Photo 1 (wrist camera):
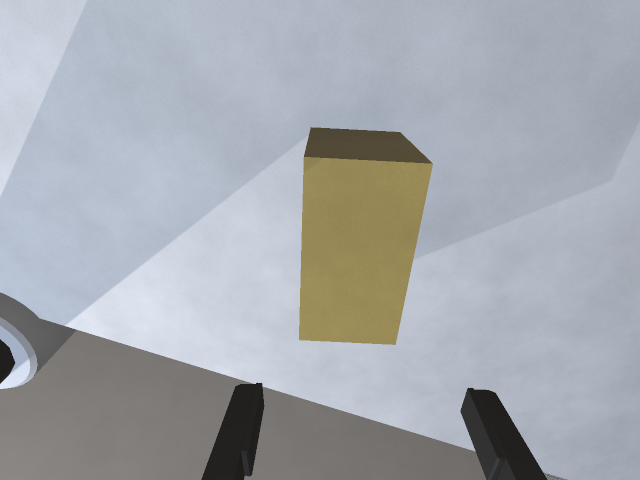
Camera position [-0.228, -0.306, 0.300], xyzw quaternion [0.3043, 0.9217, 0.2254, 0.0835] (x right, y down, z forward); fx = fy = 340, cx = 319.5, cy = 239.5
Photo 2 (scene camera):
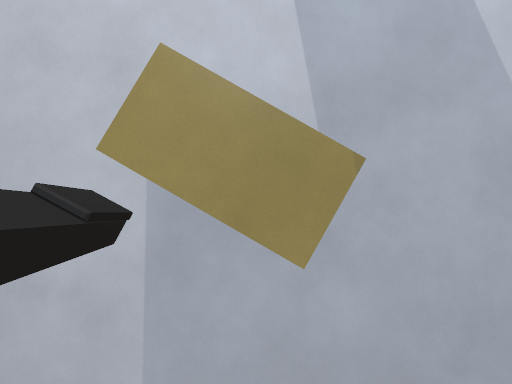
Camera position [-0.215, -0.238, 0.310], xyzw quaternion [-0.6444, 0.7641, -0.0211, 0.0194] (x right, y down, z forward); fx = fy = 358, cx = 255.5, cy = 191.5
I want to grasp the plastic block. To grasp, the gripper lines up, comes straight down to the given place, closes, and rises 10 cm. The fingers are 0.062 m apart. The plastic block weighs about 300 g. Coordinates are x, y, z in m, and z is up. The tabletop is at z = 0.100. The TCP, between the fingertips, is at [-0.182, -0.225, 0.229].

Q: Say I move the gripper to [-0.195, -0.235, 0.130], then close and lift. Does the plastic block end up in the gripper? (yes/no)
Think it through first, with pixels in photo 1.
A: Open fingertips: [298, 217] and [411, 220]
Their height above the table: 0.030 m
Way in: clear.
The fingers overlap it by 0.038 m from their tips.
Width at the pads: 0.050 m
Once gripped, the pads press on it head-on.
Weight: about 300 g
Center of mass: [351, 231], 0.006 m horizontally from the middle of where it's gripped
The pads can hold that.
Answer: yes

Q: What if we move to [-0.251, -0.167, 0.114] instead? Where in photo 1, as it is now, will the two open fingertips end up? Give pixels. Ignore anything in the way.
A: [440, 239] and [541, 241]

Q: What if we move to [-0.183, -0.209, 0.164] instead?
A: [308, 297] and [433, 300]
